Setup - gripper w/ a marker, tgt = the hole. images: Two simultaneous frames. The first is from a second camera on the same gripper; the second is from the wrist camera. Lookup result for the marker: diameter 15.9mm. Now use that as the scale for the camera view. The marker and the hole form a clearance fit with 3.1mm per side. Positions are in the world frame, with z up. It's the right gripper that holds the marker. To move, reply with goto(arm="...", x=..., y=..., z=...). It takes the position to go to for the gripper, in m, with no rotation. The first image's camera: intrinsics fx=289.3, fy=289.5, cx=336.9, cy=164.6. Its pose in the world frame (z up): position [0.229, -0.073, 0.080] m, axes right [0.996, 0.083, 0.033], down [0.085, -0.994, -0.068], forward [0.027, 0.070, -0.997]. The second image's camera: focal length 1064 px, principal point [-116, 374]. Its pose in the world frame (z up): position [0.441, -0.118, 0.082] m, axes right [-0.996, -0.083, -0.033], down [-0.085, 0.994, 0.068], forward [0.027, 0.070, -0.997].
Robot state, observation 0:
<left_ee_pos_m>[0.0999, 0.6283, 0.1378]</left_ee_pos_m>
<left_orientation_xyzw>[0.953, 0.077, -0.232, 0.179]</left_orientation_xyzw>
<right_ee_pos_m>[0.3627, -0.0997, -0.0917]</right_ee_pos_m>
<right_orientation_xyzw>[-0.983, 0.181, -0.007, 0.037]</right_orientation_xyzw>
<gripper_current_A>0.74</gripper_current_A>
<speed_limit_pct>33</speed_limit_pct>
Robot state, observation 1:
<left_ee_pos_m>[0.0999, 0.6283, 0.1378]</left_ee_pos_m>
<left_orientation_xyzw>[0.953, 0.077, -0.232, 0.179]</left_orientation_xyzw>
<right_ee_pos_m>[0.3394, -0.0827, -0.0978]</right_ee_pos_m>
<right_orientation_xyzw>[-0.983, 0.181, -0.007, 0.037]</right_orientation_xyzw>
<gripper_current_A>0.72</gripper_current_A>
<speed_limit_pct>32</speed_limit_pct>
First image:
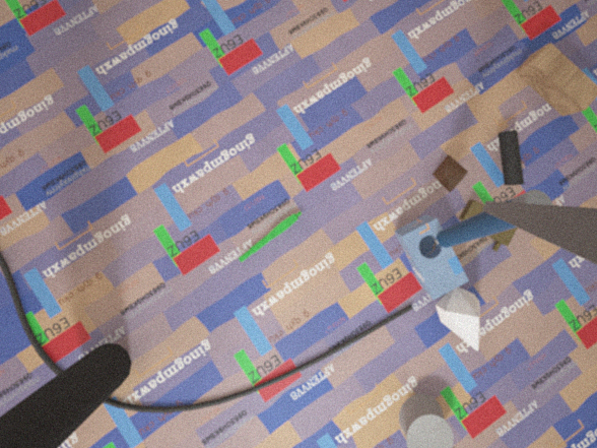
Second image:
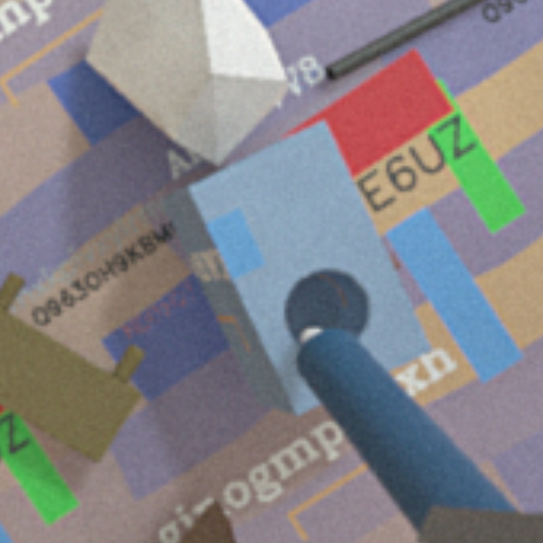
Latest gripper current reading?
0.72 A
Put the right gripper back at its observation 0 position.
goto(arm="right", x=0.3627, y=-0.0997, z=-0.0917)
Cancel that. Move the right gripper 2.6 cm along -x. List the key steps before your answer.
Now at [0.3394, -0.0827, -0.0978]
Move by [-0.0260, 0.0000, 0.0000]
x: 0.3394 - 0.0260 = 0.3134
y: -0.0827 + 0.0000 = -0.0827
z: -0.0978 + 0.0000 = -0.0978
So: goto(arm="right", x=0.3134, y=-0.0827, z=-0.0978)
